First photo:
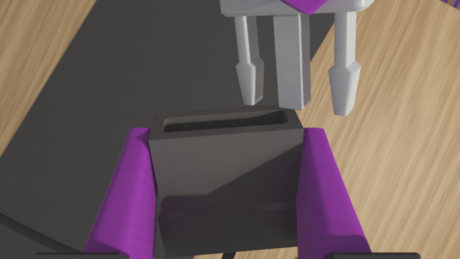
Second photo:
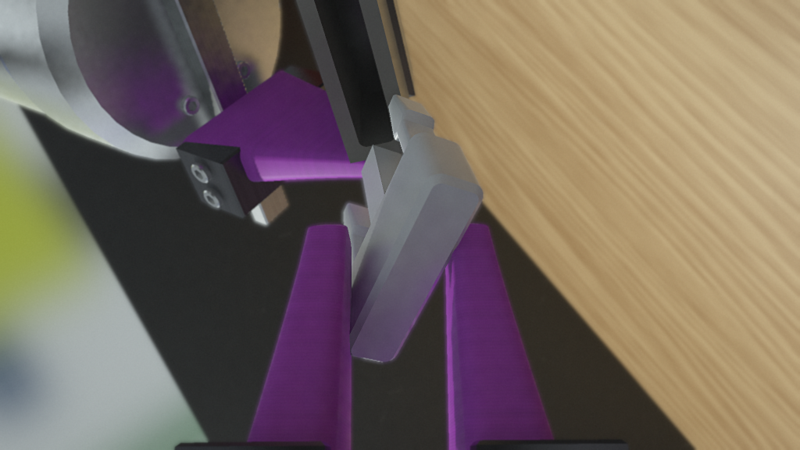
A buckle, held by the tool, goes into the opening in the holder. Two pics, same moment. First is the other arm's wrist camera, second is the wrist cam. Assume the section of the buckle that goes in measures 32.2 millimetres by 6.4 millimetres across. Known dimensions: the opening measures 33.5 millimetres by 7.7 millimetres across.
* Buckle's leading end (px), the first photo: (295, 105)
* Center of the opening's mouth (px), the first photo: (224, 120)
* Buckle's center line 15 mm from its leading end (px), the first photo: (292, 49)
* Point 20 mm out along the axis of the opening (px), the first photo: (220, 49)
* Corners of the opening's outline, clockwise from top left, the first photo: (164, 118), (283, 109), (289, 123), (161, 132)
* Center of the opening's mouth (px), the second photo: (357, 70)
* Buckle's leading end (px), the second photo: (381, 161)
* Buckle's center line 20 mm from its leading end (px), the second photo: (393, 212)
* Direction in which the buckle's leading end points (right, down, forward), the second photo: [-0.13, -0.55, 0.83]
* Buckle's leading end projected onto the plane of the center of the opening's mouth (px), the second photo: (380, 153)
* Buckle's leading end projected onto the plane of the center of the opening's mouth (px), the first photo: (294, 115)

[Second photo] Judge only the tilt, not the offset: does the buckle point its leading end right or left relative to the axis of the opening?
Left

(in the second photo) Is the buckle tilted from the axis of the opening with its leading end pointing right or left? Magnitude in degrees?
Left, 6 deg

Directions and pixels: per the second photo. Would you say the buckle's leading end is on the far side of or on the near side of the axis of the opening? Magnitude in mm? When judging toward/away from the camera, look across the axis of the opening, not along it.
Far side, 18 mm

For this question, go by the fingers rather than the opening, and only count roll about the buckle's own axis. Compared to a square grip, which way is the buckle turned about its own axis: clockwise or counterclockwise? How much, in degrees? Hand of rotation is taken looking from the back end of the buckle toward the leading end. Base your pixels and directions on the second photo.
Clockwise, 23 deg

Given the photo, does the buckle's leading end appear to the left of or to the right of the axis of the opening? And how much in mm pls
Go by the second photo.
Right, 5 mm

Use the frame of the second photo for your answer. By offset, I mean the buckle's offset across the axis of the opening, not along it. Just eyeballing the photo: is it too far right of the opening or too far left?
It's too far right.

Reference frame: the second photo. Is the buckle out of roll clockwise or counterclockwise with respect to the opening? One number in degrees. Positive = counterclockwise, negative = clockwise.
-37

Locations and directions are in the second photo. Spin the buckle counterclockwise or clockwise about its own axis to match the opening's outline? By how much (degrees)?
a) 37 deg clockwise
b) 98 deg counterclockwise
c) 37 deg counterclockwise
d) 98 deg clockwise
c

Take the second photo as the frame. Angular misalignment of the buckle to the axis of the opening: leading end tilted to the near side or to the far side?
Far side

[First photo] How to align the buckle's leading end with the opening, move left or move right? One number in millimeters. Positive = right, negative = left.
-19

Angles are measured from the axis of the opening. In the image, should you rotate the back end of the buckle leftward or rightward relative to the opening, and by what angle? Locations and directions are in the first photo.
Rightward, 5°

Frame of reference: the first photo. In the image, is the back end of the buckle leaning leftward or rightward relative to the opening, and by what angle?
Leftward, 5°
